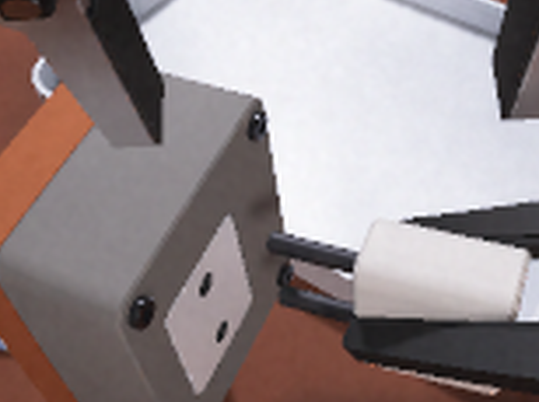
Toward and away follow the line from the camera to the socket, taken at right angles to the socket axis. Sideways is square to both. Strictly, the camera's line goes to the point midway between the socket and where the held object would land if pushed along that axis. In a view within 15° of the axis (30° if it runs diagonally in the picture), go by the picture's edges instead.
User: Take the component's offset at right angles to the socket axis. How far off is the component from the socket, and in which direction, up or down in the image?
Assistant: 12 mm up
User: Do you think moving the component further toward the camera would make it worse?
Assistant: Yes
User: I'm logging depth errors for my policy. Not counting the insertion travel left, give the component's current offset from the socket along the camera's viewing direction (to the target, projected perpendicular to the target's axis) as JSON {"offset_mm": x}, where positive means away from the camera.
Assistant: {"offset_mm": -5}
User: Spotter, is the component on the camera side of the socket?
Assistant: Yes
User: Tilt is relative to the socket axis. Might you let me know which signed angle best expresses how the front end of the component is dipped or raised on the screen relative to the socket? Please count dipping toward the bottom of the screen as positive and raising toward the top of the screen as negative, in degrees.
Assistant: +2°
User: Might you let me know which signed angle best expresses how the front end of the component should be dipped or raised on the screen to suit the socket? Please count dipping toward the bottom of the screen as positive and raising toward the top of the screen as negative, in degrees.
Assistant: -2°
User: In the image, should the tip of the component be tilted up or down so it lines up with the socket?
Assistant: up
